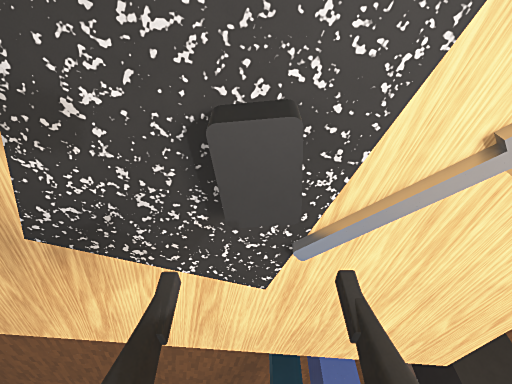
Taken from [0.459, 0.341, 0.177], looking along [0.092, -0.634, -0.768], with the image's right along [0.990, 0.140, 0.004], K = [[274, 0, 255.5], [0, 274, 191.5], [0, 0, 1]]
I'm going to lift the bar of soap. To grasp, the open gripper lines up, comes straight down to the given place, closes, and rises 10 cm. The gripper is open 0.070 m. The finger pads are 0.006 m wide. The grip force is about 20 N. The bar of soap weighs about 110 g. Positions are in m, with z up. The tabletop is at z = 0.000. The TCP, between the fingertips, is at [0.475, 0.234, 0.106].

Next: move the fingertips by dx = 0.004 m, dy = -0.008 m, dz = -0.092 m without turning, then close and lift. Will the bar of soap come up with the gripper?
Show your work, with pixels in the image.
Open fingertips: [212, 172] and [308, 171]
Their height above the table: 0.015 m
Way in: clear.
The fingers overlap it by 0.012 m from their tips.
Width at the pads: 0.058 m
Once gripped, the pads press on it about 5° from head-on.
Weight: about 110 g
Center of mass: [259, 170], 0.001 m horizontally from the middle of where it's gripped
The pads can hold that.
Answer: Yes.
